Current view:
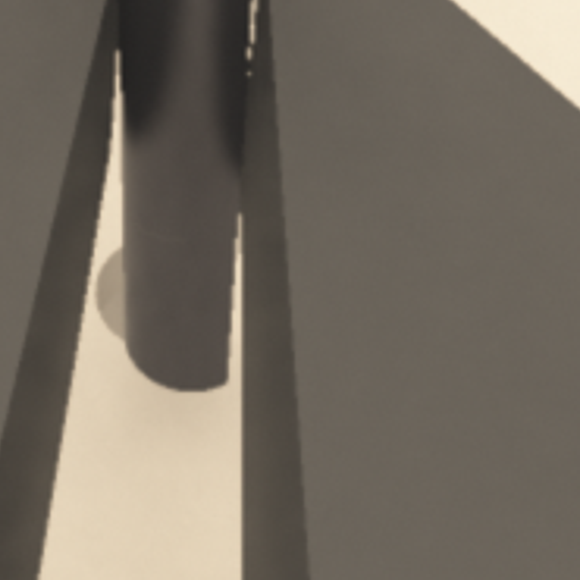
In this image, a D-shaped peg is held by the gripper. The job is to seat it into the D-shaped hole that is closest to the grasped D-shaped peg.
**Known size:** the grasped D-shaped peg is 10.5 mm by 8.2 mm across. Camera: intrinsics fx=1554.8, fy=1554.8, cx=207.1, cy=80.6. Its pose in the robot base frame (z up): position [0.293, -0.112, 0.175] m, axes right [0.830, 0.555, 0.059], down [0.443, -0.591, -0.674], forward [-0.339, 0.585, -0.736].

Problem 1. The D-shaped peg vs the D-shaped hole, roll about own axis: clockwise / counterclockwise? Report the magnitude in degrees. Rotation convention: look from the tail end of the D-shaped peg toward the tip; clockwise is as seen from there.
Counterclockwise, 1°
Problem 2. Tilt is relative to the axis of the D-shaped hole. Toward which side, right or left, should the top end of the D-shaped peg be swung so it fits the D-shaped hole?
right
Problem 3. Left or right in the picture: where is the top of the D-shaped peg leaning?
Left
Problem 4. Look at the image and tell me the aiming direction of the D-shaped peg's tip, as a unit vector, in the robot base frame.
[0.05, -0.01, -1.00]
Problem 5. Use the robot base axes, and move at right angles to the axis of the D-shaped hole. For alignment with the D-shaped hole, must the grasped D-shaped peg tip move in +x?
No
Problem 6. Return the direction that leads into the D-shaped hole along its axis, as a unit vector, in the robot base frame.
[0.00, 0.00, -1.00]
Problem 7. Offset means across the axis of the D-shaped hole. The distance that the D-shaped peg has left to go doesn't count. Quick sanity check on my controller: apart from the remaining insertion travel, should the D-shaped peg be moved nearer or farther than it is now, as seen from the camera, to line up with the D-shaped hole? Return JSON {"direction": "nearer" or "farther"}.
{"direction": "farther"}
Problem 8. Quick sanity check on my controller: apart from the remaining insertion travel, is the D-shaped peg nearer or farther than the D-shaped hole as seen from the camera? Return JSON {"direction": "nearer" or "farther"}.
{"direction": "nearer"}
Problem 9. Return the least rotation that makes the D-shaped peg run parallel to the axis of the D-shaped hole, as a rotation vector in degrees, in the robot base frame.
[1, 3, 0]
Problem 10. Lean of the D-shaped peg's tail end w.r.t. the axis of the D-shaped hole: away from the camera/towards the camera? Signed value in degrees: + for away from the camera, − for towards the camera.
2
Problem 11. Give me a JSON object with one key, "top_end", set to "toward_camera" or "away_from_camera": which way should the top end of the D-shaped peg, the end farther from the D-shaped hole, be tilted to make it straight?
{"top_end": "toward_camera"}
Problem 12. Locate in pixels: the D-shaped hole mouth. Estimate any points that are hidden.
(166, 292)
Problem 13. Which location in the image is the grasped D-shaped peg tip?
(191, 335)
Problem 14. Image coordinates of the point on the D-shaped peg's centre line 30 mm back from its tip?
(201, 59)
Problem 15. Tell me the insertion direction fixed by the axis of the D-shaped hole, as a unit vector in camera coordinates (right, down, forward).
[-0.06, 0.67, 0.74]
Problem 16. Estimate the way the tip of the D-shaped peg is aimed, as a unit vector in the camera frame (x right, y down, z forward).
[-0.03, 0.70, 0.71]
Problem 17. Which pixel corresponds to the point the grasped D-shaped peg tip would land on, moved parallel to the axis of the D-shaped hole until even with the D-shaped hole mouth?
(188, 367)
